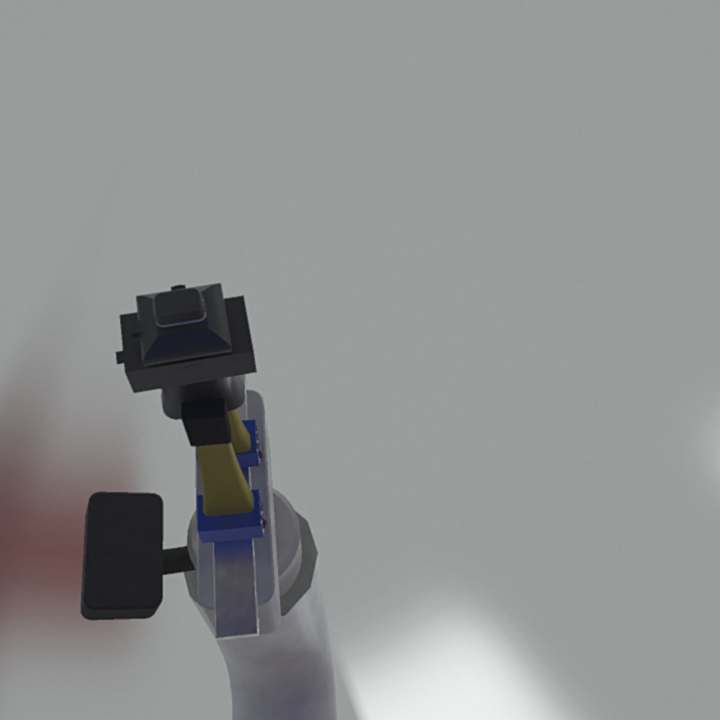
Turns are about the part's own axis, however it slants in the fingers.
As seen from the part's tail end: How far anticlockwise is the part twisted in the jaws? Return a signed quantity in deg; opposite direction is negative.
-6
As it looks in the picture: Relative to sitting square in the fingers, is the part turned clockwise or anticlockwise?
Anticlockwise
